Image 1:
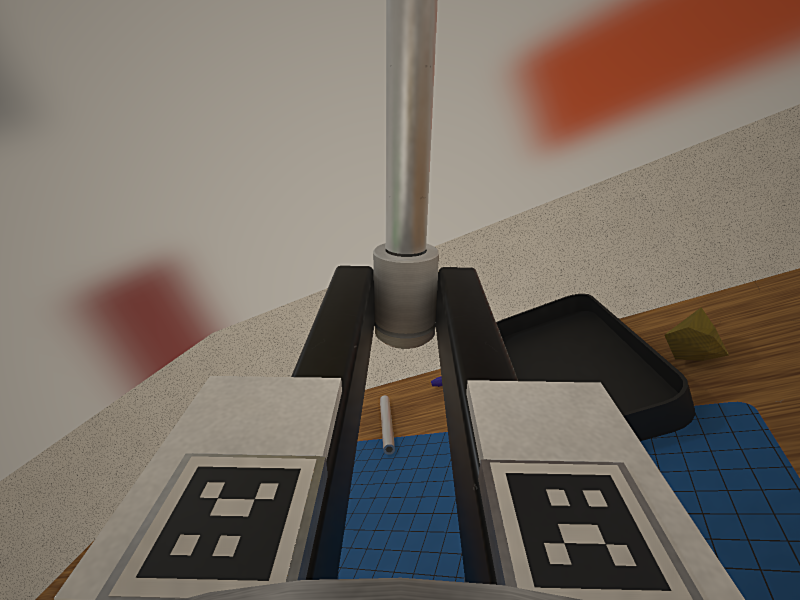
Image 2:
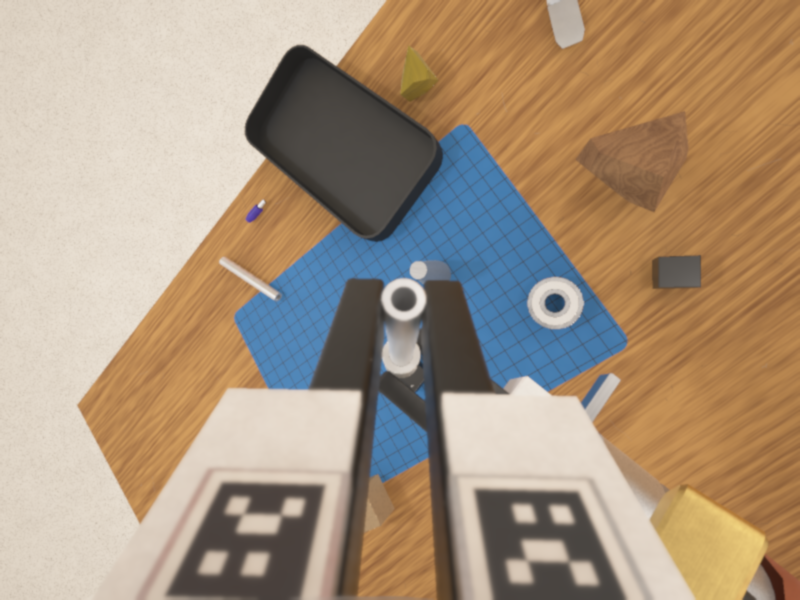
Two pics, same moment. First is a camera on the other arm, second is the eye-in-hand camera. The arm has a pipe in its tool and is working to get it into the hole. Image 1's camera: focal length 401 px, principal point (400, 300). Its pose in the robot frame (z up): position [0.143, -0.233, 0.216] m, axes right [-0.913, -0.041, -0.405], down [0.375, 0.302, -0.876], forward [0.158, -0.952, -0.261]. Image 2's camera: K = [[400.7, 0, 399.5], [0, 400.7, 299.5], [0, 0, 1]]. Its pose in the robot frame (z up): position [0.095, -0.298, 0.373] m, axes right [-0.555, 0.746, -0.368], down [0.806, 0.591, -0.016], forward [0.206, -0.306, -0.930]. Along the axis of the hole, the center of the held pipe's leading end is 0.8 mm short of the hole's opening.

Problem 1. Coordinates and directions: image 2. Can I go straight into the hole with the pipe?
Yes. It's lined up and straight, so guide it straight in.

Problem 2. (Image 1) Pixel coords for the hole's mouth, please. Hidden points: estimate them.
(406, 250)

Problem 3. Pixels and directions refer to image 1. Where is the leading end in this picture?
(405, 247)

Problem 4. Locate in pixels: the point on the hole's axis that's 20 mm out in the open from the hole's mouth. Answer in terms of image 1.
(407, 172)

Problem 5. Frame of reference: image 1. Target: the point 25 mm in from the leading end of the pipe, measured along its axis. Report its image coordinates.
(408, 147)

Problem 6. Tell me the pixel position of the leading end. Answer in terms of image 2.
(401, 354)

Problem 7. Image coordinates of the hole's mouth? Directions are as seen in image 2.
(401, 354)

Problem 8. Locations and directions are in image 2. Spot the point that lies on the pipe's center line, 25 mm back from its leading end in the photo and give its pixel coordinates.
(401, 345)

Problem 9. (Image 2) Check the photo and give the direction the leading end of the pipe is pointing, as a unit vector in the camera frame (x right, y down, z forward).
[0.00, 0.28, 0.96]

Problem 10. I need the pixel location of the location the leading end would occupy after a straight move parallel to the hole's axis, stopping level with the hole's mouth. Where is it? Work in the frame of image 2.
(401, 354)

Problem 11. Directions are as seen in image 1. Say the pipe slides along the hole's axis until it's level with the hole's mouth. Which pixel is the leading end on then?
(405, 250)
